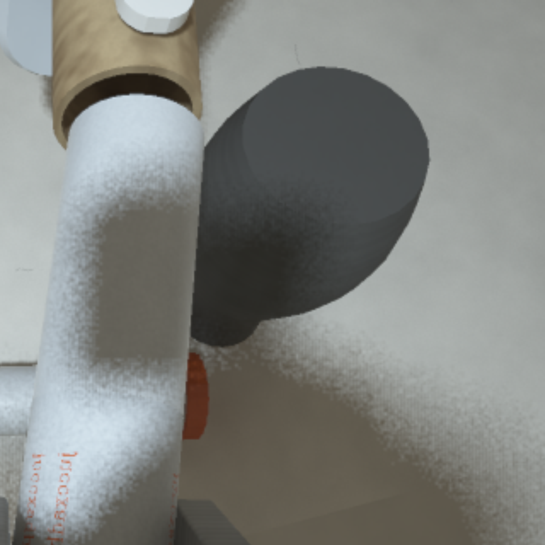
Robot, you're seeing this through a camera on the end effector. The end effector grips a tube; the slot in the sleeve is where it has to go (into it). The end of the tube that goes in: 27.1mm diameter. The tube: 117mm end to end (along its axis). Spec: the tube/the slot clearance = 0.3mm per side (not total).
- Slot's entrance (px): (126, 121)
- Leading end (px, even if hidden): (135, 139)
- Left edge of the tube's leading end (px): (76, 139)
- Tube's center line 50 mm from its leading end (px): (110, 372)
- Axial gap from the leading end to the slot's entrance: 8.9 mm
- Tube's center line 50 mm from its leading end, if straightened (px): (145, 375)
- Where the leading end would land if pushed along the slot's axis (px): (133, 101)

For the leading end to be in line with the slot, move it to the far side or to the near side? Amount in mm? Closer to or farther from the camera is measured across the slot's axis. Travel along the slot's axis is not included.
Far side, 5.7 mm

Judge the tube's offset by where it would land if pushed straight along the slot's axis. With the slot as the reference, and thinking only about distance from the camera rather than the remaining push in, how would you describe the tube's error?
Closer to the camera than the target

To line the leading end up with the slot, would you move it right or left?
Left

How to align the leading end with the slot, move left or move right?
Left

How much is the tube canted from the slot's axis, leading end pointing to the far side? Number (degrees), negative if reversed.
+1.7

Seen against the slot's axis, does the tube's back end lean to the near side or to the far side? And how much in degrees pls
Near side, 1.7 degrees

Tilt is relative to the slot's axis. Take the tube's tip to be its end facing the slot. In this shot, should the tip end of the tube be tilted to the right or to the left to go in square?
It should be tilted to the left.

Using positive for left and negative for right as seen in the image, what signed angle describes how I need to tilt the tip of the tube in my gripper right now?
7.3°
